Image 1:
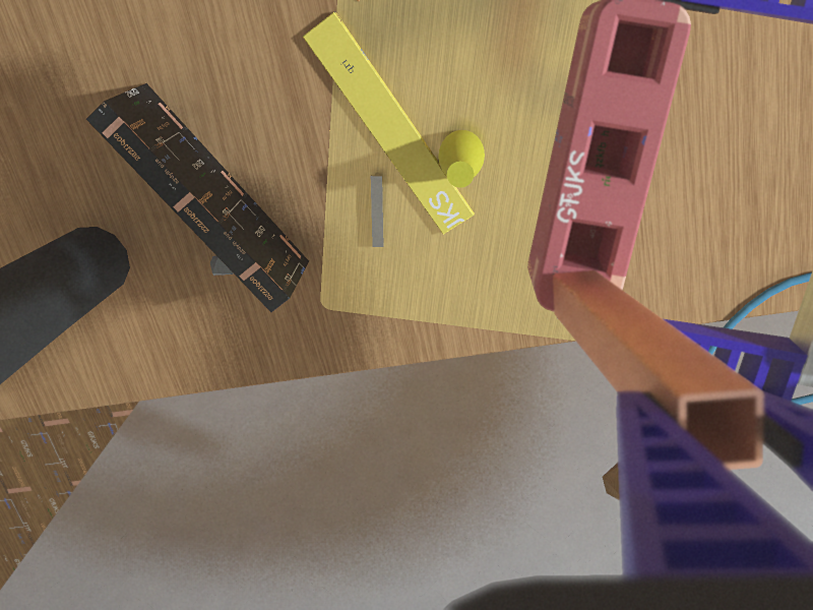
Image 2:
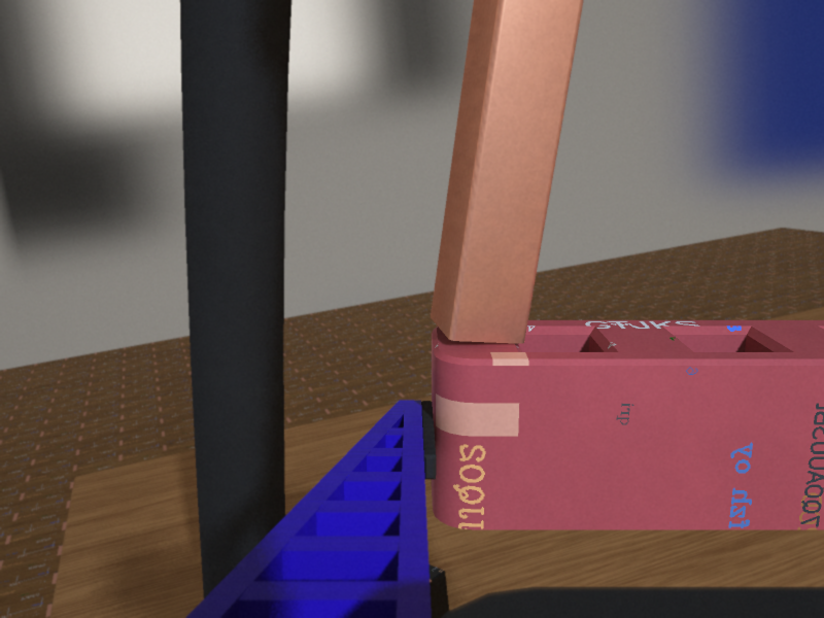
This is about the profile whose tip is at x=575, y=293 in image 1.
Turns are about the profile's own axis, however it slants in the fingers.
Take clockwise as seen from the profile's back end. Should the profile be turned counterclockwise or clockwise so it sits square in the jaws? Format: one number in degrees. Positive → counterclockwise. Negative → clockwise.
-4
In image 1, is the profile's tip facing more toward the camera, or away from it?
Away
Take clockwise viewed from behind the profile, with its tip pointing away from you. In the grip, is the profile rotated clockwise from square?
No
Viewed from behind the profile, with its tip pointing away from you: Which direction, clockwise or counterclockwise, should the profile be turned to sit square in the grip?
Clockwise
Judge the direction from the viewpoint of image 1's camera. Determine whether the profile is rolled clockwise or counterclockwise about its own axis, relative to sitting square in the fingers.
Counterclockwise
